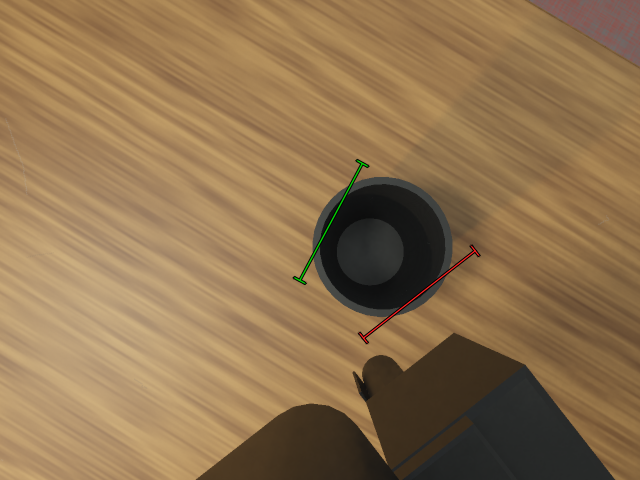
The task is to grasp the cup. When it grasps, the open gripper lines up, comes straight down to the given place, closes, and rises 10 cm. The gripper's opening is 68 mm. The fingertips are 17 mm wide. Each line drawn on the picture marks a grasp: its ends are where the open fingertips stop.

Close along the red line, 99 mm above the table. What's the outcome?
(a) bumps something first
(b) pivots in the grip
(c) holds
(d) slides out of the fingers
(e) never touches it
d
